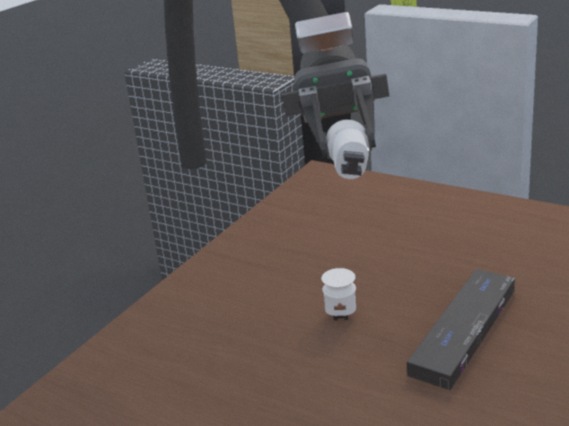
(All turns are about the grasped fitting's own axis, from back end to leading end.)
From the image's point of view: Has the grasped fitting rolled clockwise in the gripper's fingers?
yes
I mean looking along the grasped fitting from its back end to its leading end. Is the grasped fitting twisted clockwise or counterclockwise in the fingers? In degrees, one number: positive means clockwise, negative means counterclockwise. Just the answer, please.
-18
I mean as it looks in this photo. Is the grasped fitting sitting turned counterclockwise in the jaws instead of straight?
no
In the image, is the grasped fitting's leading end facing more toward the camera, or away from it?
toward
